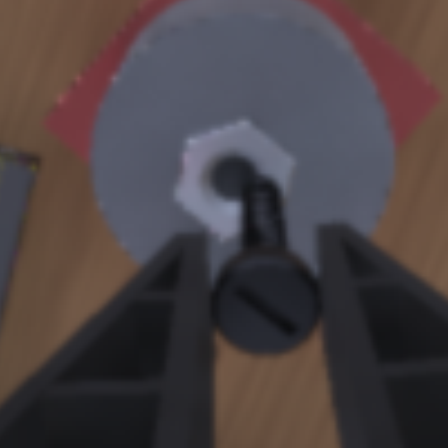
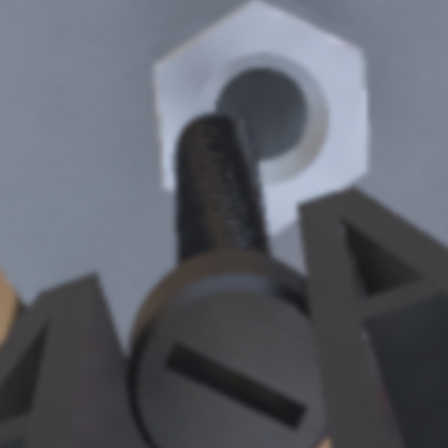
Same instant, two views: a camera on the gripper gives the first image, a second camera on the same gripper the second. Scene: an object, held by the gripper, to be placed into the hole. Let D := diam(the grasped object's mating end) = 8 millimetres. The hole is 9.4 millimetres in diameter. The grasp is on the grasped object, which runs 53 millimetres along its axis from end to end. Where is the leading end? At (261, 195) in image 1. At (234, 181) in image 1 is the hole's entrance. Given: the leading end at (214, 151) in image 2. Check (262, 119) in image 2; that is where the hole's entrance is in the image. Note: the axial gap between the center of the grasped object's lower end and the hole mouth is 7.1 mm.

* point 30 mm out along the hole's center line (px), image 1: (234, 234)
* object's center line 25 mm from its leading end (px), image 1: (263, 241)
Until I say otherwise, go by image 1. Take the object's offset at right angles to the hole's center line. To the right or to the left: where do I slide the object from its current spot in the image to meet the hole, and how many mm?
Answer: To the left, 4.8 mm
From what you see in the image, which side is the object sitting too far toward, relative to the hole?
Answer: The right
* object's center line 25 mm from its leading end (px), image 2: (223, 243)
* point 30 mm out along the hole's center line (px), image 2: (278, 224)
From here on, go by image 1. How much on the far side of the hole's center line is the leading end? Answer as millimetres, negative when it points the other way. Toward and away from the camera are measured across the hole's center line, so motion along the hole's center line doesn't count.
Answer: 0.5
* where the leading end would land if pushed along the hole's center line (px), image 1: (260, 184)
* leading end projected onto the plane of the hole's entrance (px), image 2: (213, 128)
